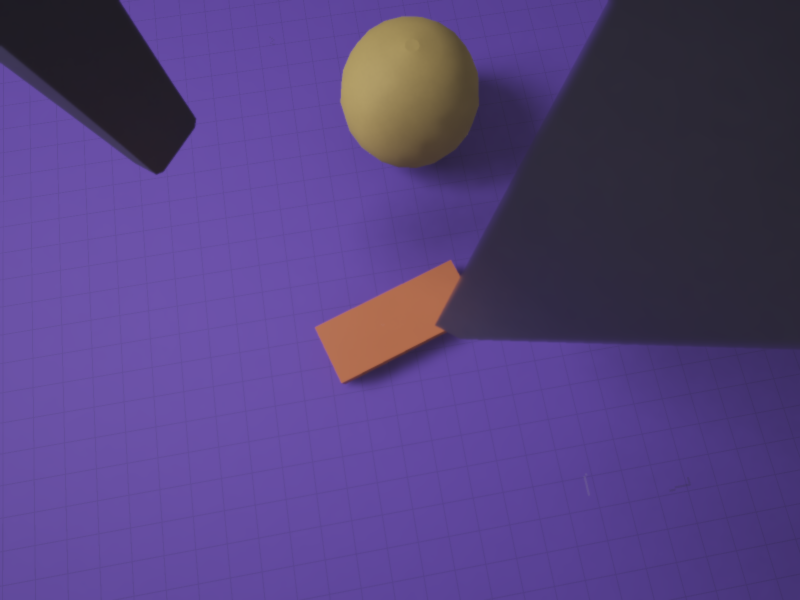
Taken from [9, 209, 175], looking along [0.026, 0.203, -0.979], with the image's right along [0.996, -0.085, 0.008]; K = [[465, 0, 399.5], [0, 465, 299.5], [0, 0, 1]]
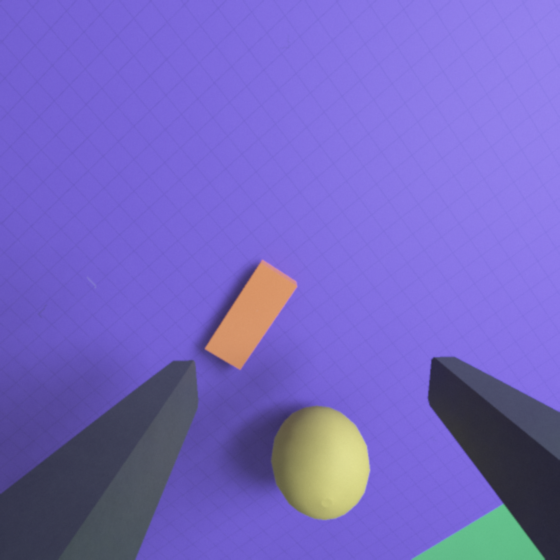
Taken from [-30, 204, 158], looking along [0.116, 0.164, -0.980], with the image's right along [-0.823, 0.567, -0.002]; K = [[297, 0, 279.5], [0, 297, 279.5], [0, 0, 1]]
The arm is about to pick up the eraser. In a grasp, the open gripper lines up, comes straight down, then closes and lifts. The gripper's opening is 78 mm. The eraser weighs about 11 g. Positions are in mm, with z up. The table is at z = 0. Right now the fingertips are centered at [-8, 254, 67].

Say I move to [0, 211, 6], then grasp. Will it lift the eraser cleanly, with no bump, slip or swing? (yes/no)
no
